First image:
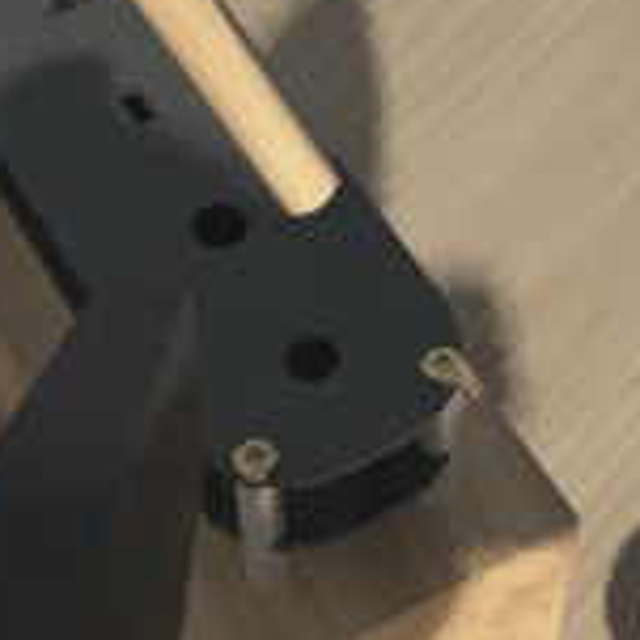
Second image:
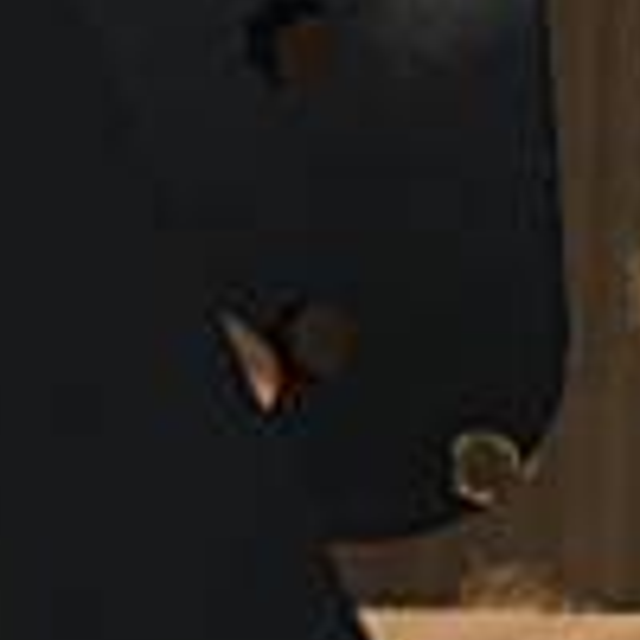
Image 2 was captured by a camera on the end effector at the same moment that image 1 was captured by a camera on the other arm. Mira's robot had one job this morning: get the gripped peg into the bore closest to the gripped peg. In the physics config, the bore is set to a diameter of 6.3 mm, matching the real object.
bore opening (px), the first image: [311, 358]
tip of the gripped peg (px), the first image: [311, 194]
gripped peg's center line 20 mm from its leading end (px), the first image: [203, 41]
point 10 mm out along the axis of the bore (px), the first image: [308, 306]
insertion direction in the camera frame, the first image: [-0.04, 0.55, 0.84]
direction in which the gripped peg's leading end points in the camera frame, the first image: [0.44, 0.63, 0.64]
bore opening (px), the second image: [306, 342]
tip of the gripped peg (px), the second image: [235, 384]
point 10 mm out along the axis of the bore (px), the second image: [286, 344]
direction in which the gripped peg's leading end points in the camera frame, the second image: [0.60, 0.46, 0.65]
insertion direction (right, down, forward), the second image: [0.34, 0.10, 0.93]
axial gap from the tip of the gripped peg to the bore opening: 31.3 mm
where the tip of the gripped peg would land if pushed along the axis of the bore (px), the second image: [307, 370]
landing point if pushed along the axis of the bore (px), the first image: [319, 371]
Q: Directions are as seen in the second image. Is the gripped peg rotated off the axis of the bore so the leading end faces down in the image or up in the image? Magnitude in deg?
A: Hard to tell from this view: somewhere between 0 degrees and 34 degrees down. I'd look again from closer, or from another side.
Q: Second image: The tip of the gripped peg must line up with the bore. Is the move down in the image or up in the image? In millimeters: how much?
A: up, 2.0 mm
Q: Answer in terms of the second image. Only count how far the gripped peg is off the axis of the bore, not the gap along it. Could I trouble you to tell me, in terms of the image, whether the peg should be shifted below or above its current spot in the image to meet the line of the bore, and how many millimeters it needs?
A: Above, 2.0 mm
